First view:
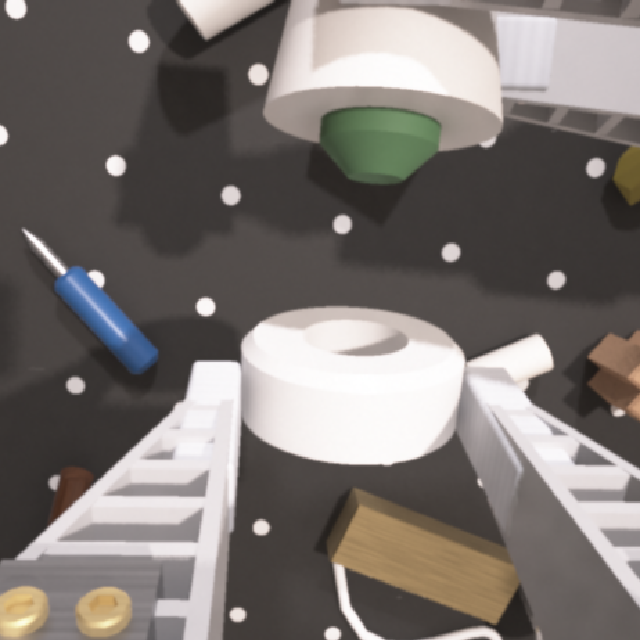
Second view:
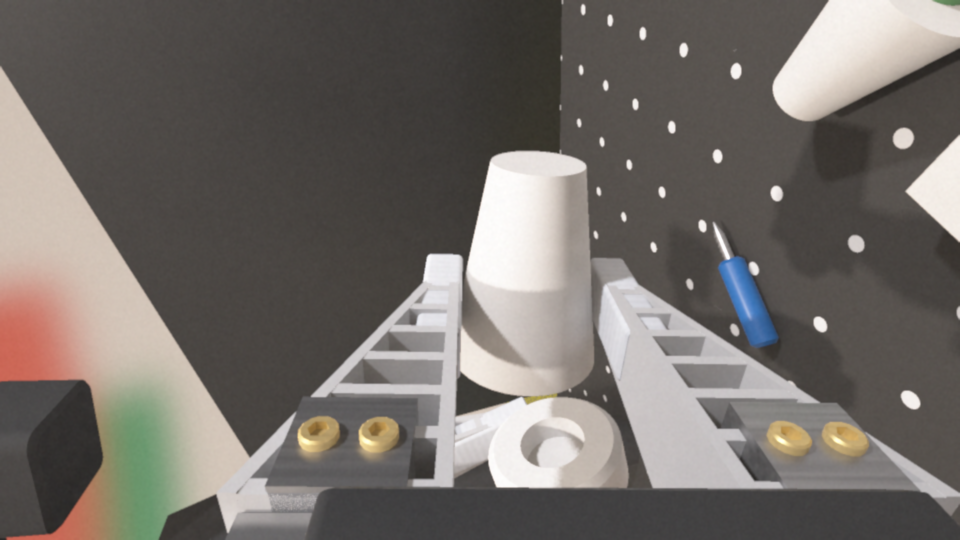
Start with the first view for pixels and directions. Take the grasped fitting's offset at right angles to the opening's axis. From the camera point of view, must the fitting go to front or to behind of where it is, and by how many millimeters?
To behind, 3.6 mm
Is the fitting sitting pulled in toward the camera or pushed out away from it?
Pulled in toward the camera, 3.6 mm.
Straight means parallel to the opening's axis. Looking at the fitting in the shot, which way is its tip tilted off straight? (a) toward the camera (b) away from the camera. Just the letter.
a
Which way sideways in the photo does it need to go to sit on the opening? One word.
left
